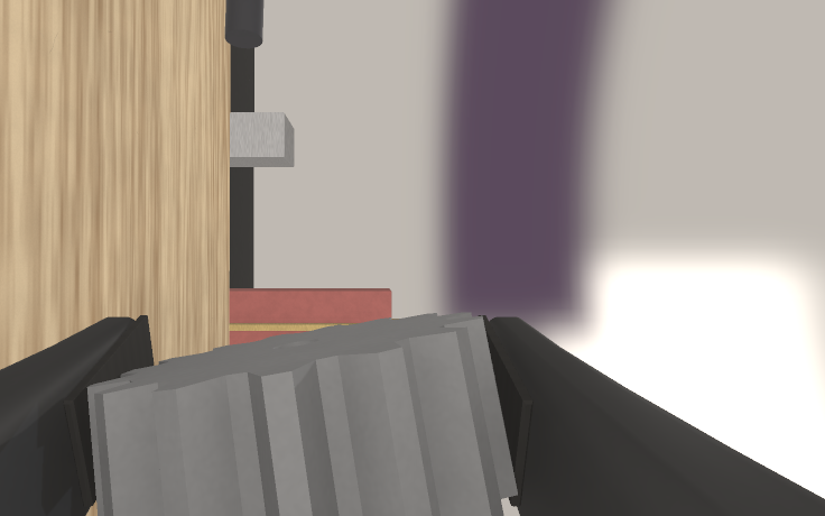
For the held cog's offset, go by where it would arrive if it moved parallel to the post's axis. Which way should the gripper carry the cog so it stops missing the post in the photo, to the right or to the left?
It should carry it to the left.
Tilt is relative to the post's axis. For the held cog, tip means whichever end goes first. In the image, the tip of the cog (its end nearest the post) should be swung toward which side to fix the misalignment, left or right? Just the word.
right
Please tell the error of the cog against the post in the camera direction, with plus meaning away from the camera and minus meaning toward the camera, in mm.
-3.4 mm
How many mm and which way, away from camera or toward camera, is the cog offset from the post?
3.4 mm toward the camera.
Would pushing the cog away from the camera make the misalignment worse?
No
